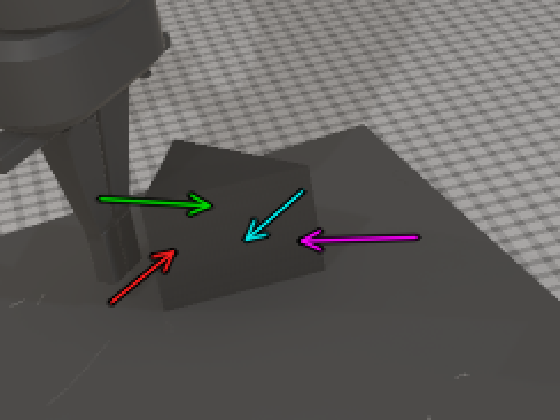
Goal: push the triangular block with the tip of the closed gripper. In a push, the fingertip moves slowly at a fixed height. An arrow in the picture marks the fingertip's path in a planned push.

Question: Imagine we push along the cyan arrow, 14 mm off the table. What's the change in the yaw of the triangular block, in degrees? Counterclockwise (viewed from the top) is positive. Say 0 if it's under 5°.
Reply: -27
